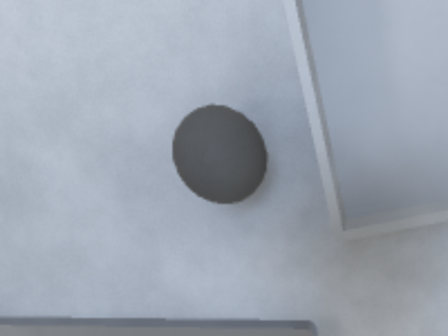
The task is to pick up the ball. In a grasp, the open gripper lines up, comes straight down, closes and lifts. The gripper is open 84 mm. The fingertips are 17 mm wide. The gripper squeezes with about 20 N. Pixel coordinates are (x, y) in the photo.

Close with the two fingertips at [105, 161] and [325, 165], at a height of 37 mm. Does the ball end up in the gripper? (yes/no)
no
